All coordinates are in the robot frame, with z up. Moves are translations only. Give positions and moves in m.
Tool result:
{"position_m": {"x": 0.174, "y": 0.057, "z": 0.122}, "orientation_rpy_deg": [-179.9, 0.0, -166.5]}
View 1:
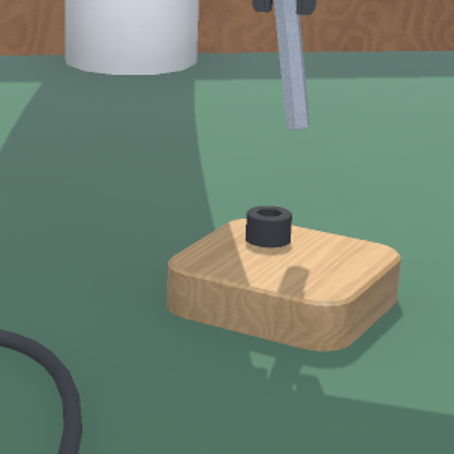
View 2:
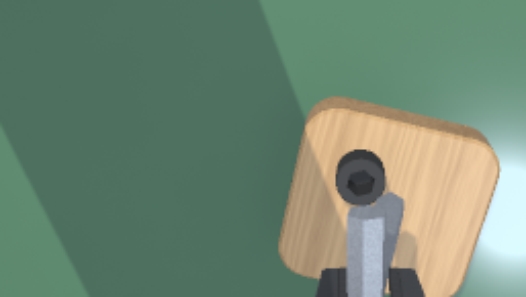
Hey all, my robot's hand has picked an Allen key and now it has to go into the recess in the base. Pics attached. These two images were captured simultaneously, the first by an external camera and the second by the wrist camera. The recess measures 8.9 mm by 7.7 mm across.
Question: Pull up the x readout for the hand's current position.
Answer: 0.174 m
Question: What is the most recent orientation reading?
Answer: [-179.9, 0.0, -166.5]
